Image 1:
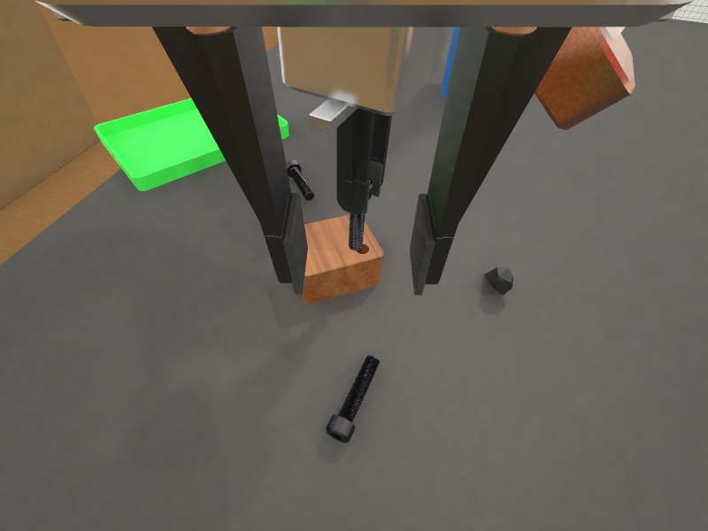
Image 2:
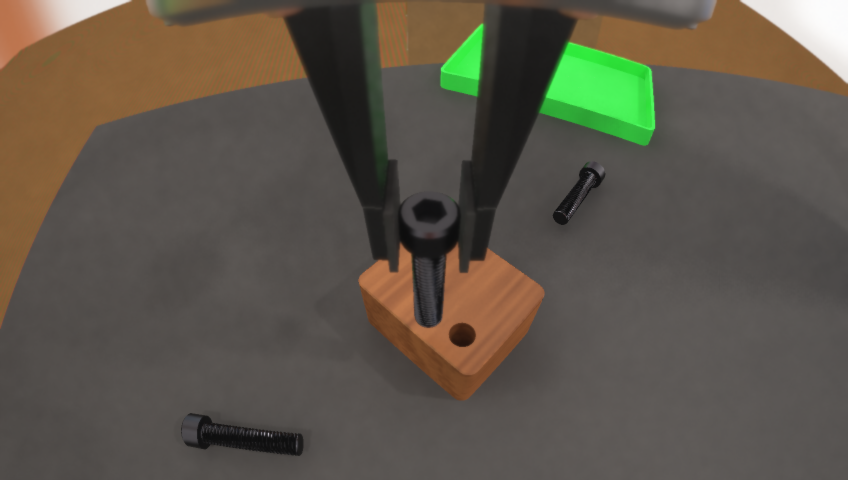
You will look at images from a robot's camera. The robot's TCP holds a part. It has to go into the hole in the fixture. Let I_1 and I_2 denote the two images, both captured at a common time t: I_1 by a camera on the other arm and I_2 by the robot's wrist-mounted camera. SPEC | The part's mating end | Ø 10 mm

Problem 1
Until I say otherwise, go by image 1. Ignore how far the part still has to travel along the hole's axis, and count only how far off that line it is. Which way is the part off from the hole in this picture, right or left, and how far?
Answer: Left, 5 mm
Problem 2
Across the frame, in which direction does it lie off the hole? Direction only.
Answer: left
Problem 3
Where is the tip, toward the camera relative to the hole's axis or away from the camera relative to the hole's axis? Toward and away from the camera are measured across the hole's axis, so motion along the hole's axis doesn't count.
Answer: toward
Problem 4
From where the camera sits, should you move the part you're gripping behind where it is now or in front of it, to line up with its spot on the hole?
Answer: Behind
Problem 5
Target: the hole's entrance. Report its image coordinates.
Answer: x=362, y=248
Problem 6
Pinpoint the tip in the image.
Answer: x=355, y=245
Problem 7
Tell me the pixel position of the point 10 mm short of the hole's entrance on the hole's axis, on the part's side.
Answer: x=363, y=239
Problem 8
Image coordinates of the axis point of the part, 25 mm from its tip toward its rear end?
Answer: x=357, y=219
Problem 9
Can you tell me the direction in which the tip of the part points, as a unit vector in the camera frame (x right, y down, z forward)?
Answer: [-0.04, 0.65, 0.76]
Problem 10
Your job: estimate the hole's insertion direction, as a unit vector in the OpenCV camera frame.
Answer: [-0.04, 0.65, 0.76]
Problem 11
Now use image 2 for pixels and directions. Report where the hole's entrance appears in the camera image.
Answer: x=462, y=334
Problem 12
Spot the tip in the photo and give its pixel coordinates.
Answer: x=428, y=315
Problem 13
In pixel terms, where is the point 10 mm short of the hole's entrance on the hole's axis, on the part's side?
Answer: x=464, y=322
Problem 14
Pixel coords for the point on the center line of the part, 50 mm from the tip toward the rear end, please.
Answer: x=429, y=221
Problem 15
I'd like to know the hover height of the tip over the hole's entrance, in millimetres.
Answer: 15 mm
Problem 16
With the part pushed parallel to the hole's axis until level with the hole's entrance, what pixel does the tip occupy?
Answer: x=428, y=334
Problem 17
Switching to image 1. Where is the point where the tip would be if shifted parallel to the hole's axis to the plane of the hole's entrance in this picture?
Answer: x=354, y=260
